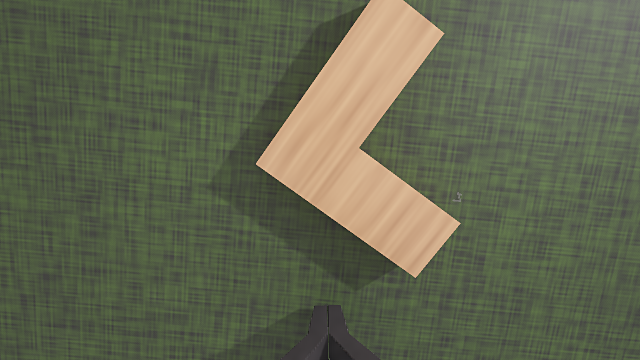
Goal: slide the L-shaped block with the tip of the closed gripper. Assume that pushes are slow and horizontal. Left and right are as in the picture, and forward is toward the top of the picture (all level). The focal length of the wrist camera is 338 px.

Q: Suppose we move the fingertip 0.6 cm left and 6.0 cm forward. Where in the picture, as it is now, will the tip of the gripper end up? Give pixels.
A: (313, 179)

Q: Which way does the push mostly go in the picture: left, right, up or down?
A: up

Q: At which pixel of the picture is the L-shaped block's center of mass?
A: (361, 145)

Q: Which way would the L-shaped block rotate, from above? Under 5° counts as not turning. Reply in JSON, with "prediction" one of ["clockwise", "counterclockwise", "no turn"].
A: {"prediction": "clockwise"}
